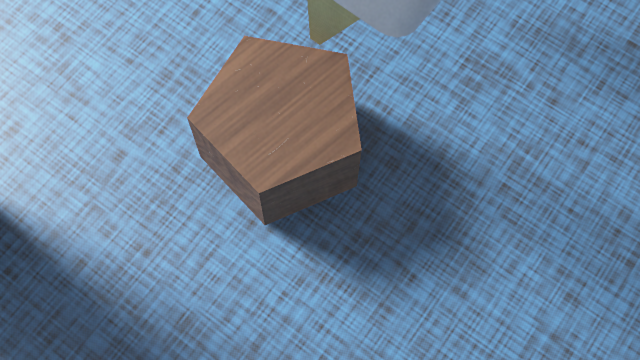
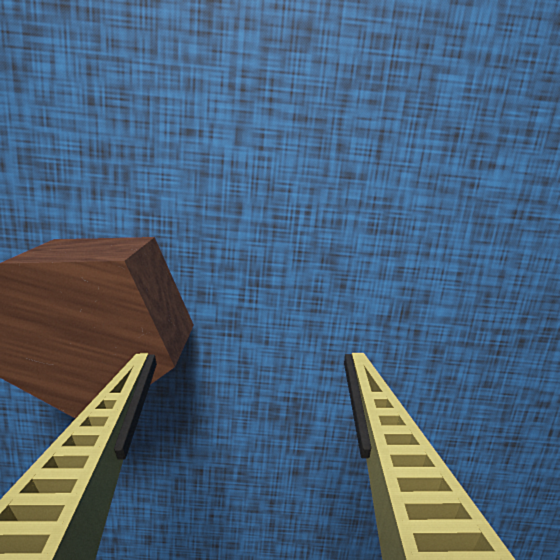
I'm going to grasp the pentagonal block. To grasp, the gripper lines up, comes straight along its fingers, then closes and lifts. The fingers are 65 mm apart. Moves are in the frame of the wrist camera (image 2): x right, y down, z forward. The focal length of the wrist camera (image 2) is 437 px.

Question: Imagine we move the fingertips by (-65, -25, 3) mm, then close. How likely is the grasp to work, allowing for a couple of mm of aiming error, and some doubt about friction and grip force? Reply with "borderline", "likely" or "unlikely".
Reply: borderline

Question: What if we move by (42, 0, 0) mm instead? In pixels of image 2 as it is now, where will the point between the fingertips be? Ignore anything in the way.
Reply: (372, 358)

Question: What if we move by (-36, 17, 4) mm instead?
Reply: (150, 404)

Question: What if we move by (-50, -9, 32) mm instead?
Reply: (137, 324)

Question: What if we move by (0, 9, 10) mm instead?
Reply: (252, 377)

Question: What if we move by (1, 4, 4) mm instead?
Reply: (254, 367)

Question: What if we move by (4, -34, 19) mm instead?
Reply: (262, 262)

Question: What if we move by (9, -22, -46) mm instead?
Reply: (275, 302)

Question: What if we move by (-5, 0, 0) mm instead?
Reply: (234, 358)
